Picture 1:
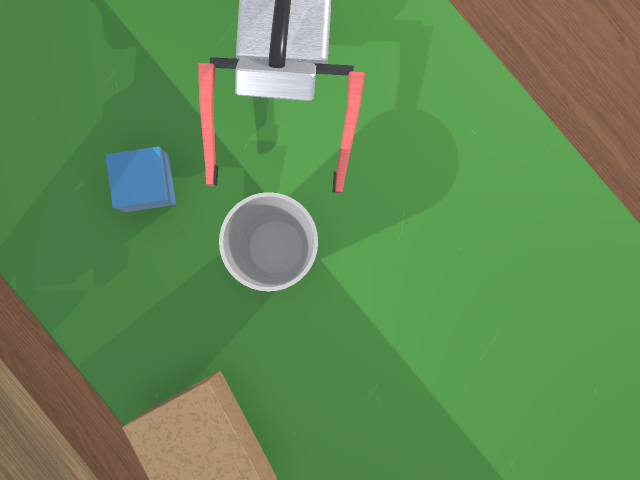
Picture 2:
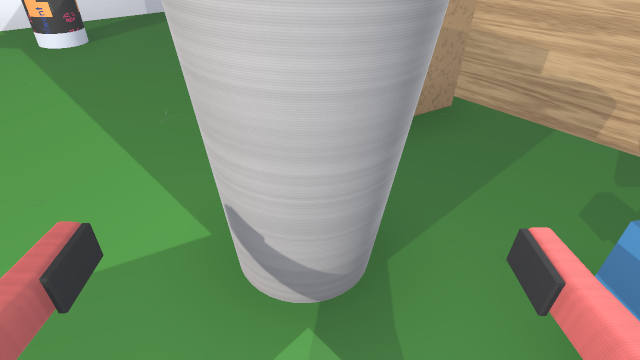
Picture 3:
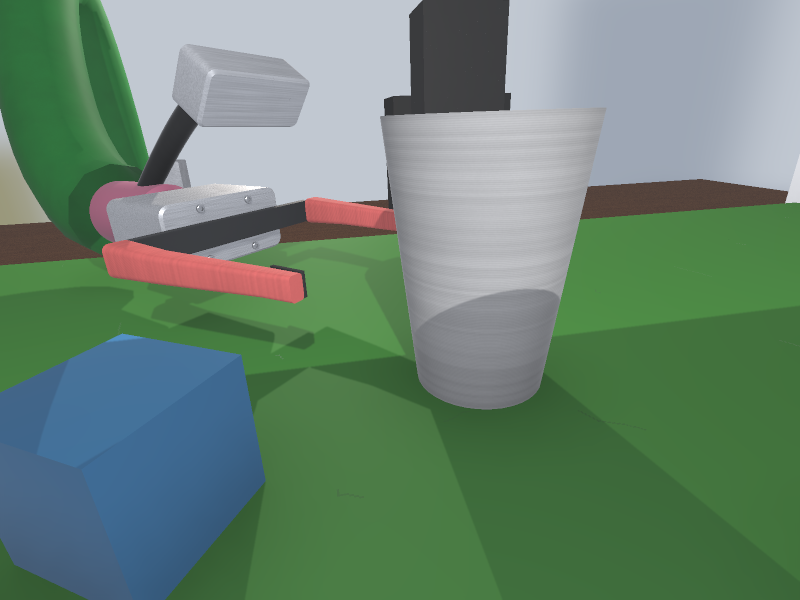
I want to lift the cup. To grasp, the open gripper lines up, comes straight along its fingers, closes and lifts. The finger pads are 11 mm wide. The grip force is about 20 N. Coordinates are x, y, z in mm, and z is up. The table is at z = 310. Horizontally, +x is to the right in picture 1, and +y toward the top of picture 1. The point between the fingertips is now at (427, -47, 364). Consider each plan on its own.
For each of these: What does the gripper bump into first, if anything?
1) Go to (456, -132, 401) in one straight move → The cup
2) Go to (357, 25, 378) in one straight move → Nothing
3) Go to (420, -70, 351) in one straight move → Nothing
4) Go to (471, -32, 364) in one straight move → Nothing
